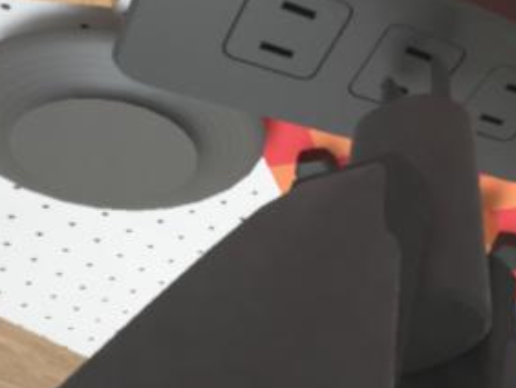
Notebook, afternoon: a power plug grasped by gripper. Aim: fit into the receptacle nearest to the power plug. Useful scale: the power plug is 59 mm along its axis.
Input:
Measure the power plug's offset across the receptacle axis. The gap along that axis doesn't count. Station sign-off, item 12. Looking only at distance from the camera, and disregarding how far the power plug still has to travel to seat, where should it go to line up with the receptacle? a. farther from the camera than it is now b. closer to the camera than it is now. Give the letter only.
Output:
a
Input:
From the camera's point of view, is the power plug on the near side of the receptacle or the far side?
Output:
The near side.
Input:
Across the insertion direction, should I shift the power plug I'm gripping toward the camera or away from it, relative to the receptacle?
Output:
I should shift it away from the camera.
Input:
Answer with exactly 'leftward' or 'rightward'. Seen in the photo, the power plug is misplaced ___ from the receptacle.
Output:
rightward
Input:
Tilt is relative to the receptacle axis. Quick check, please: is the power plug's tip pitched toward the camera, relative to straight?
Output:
No
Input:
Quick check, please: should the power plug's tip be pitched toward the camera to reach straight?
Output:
Yes
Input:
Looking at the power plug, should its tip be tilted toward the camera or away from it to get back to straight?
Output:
toward
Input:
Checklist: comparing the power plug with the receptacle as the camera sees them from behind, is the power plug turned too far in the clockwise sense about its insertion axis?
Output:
Yes
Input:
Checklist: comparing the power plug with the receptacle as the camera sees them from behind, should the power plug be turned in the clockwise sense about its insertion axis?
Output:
No
